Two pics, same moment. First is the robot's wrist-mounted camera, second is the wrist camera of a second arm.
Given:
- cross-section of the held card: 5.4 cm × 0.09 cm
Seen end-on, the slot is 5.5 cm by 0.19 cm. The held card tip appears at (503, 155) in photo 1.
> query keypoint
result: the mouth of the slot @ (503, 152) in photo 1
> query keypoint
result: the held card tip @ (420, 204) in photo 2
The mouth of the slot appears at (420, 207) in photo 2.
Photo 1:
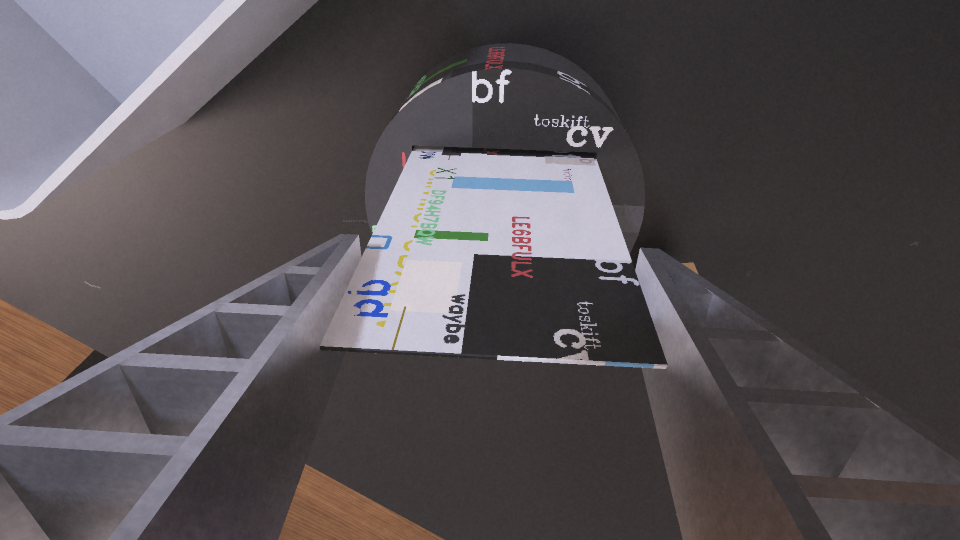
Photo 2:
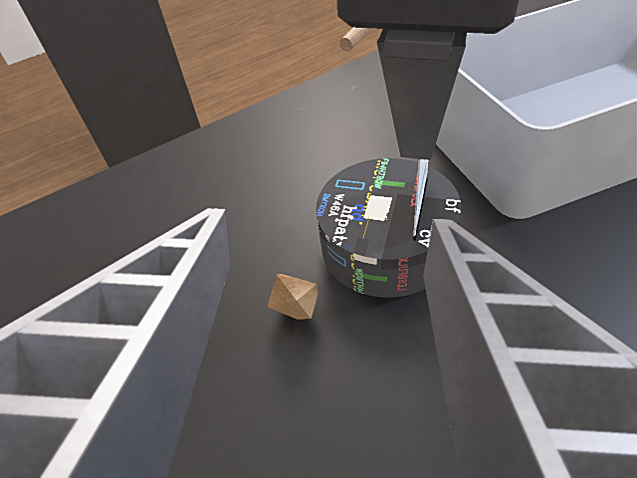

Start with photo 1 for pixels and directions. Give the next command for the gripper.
It's lined up and straight, so guide it straight in.
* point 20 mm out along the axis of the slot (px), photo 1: (502, 179)
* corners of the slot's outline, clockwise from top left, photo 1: (413, 145), (595, 152), (594, 158), (413, 151)
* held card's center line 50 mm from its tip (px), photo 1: (498, 241)
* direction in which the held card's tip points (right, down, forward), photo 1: [0.06, -0.55, 0.83]
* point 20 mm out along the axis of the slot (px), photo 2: (422, 182)
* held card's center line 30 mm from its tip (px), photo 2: (423, 165)
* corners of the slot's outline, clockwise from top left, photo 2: (424, 177), (427, 178), (415, 240), (412, 239)
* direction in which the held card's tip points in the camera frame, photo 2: [0.11, 0.66, 0.74]
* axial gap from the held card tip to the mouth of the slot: 2.5 mm
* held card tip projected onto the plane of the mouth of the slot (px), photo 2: (420, 207)
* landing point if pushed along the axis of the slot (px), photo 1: (503, 152)
